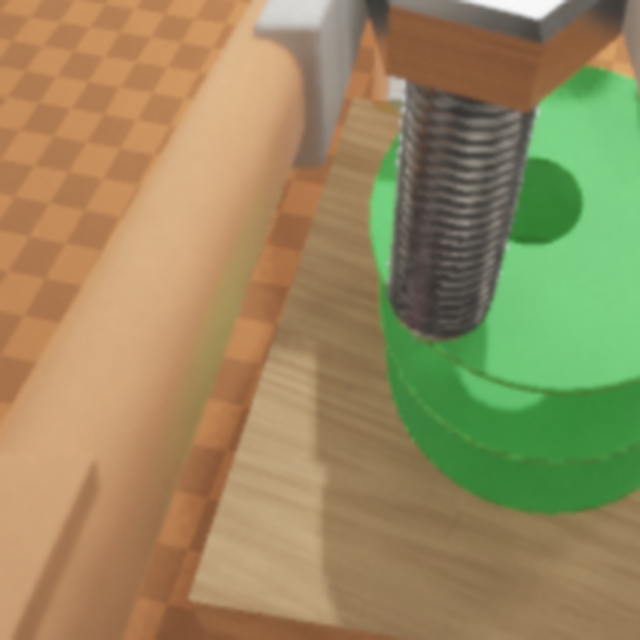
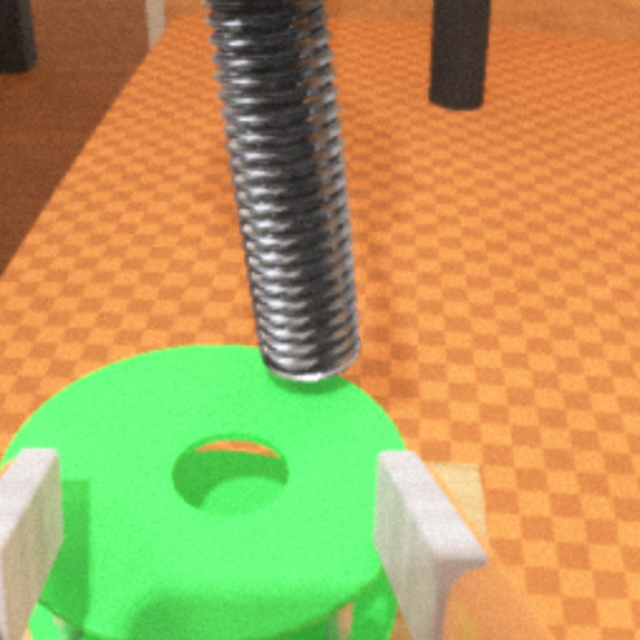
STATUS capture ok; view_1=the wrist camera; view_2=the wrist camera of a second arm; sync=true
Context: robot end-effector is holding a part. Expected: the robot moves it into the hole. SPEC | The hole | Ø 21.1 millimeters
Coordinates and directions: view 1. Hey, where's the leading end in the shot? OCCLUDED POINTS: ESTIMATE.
(441, 290)
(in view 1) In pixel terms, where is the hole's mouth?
(531, 199)
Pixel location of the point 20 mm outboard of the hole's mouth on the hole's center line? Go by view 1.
(535, 139)
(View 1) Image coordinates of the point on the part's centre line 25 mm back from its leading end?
(452, 218)
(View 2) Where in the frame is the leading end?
(310, 353)
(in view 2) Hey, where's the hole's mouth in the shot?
(230, 472)
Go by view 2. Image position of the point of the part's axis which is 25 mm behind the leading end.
(297, 241)
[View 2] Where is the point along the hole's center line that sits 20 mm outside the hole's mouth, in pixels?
(225, 385)
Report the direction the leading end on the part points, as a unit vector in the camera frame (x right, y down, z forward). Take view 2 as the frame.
[0.14, 0.74, 0.66]
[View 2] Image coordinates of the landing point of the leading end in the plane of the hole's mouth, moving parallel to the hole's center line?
(310, 381)
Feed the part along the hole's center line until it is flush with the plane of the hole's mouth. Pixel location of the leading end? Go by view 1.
(442, 310)
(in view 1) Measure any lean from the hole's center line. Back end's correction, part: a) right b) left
b
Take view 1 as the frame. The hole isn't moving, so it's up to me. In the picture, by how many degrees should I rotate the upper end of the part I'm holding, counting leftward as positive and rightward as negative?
6°
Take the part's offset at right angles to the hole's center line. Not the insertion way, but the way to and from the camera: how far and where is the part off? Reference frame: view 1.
23.9 mm too close to the camera
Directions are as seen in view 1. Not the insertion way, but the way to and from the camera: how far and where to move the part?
23.9 mm farther from the camera
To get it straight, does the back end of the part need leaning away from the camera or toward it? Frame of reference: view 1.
Away from the camera
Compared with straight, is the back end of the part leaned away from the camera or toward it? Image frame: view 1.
Toward the camera
